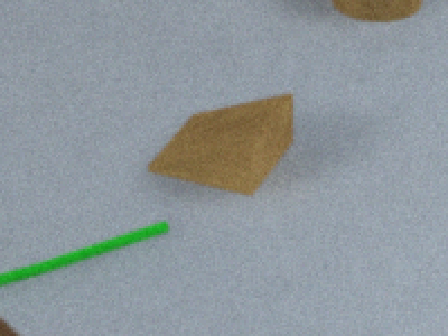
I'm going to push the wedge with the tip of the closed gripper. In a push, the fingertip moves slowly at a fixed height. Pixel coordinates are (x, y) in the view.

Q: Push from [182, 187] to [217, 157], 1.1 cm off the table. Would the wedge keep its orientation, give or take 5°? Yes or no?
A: Yes
